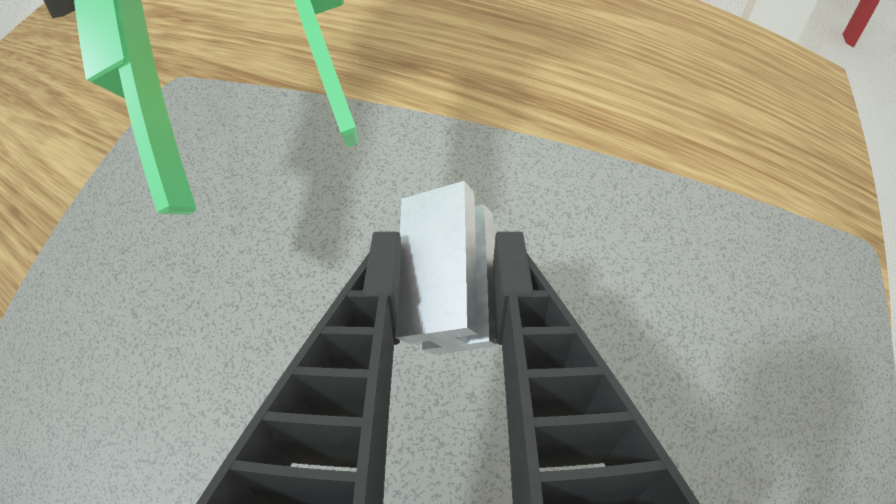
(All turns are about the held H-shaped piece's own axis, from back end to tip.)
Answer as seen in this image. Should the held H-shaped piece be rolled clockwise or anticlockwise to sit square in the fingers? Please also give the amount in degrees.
27° clockwise
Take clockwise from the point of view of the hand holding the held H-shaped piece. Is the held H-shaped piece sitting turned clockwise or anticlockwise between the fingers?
anticlockwise
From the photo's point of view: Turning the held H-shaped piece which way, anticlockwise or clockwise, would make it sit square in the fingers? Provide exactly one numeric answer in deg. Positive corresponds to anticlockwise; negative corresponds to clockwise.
-27
